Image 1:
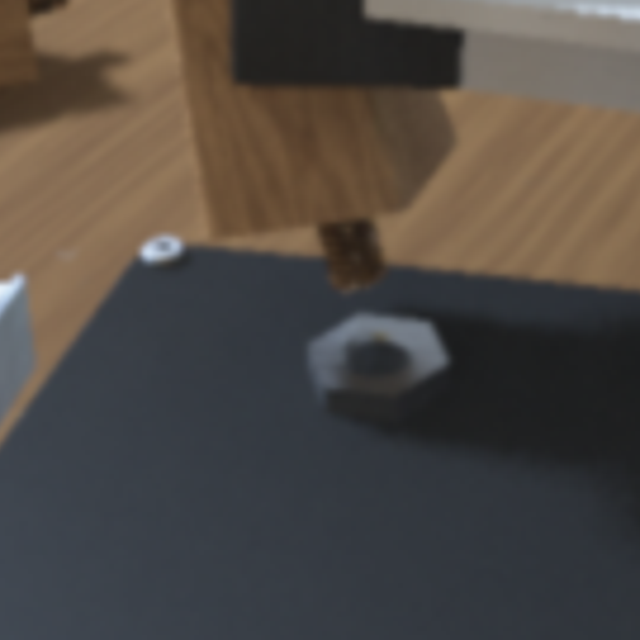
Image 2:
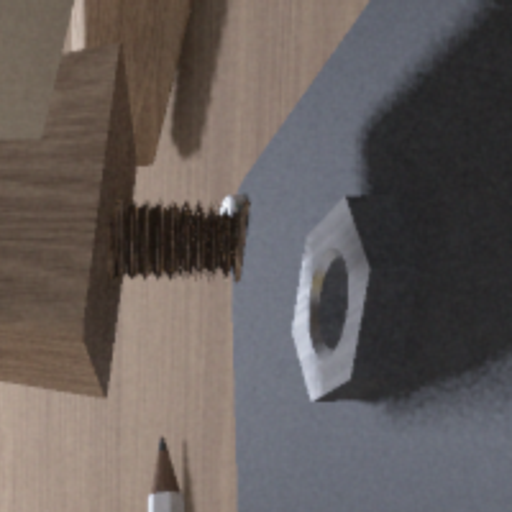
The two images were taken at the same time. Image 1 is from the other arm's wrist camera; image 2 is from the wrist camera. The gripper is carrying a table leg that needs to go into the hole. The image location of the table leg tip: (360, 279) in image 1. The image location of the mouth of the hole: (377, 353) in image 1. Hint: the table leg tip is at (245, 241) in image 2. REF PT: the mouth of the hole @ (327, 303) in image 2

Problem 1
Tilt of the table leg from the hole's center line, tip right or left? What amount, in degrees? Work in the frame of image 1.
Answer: right, 11.0 degrees
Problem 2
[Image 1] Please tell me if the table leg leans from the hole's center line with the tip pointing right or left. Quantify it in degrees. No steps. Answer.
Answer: right, 11.0 degrees
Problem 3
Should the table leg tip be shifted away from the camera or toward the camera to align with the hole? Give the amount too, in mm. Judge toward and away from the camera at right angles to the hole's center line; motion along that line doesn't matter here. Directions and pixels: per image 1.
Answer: toward, 8.5 mm
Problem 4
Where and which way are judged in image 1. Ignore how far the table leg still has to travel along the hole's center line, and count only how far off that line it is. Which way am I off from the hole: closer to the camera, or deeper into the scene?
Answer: Deeper into the scene.
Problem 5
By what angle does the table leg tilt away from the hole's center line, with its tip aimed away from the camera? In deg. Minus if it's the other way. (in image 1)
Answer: -12.8
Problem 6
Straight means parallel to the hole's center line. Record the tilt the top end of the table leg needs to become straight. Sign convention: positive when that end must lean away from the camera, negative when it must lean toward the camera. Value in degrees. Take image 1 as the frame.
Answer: -12.8°
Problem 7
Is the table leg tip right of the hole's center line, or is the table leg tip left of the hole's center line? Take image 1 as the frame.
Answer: left
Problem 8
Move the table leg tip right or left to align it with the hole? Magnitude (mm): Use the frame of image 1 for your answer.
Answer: right, 1.5 mm
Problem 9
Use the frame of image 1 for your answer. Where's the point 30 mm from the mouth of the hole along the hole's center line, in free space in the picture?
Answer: (364, 148)
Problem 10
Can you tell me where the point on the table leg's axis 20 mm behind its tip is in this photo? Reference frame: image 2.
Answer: (43, 239)
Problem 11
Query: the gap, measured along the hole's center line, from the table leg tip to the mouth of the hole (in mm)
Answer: 6.1 mm
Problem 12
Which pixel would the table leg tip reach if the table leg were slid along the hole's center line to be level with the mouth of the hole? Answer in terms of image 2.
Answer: (309, 239)
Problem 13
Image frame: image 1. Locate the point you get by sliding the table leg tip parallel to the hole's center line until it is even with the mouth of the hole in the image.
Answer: (363, 317)
